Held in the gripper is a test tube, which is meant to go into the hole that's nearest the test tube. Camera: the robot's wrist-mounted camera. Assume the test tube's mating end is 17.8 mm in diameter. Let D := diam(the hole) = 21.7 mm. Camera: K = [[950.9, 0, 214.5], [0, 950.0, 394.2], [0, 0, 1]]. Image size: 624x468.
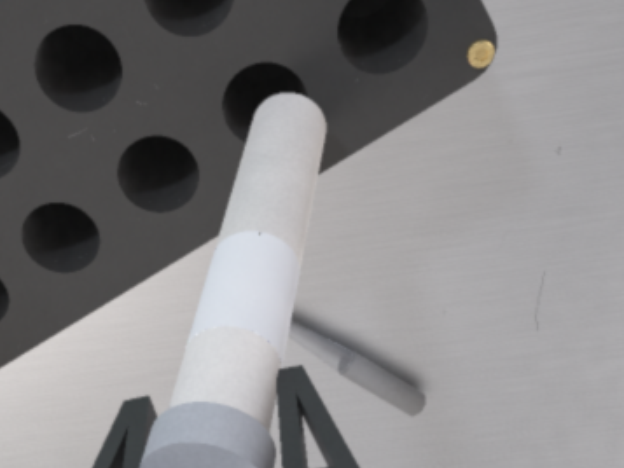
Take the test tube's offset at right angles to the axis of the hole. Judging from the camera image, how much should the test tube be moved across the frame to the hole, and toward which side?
5 mm toward the left

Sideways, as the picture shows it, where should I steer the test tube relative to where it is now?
Further left

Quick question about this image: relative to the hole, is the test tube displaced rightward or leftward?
It's displaced rightward.

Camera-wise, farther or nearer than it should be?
Farther

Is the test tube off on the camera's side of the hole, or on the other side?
the other side

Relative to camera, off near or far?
Far

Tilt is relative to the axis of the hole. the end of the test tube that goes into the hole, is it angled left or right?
right

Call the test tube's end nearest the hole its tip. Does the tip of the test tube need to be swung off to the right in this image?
No.

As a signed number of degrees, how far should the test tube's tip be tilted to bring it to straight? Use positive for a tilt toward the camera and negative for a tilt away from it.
-8°
